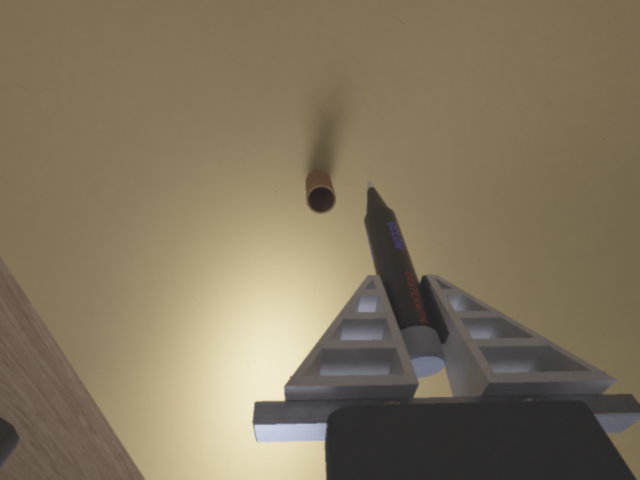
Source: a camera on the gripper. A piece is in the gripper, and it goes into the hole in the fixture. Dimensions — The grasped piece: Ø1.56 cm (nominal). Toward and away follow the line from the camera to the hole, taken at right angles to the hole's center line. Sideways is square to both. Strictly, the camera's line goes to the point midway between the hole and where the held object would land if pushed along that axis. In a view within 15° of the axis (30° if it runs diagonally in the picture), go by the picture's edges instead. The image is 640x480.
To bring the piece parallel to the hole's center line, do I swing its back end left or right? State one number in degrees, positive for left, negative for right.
-6

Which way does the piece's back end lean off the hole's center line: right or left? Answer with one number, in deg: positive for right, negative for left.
-6

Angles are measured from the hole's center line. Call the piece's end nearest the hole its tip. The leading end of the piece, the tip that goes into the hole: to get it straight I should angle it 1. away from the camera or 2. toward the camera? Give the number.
1

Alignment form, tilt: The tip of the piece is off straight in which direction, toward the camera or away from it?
The tip is off straight by 15° toward the camera.

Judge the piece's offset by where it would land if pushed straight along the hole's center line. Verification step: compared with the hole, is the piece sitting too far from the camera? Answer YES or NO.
NO

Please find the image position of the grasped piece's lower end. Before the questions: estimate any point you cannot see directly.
(369,182)

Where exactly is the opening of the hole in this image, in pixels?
(321,199)

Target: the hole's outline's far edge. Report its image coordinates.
(325,211)

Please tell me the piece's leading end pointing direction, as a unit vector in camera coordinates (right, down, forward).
[-0.04, -0.67, 0.74]

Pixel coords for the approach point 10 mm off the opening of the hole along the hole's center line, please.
(322,204)

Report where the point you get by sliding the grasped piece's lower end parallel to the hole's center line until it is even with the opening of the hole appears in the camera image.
(361,170)

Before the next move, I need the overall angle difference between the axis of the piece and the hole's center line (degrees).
16°
